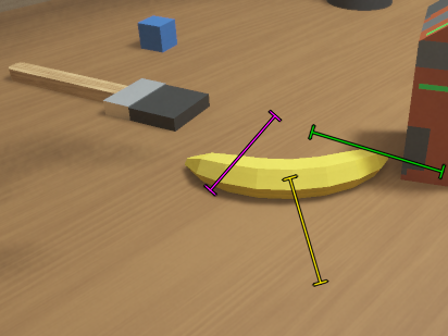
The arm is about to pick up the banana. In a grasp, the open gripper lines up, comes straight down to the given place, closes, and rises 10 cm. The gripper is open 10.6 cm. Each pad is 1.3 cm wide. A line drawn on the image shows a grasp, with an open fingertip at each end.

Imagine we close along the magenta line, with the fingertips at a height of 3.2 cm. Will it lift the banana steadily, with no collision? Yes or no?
No
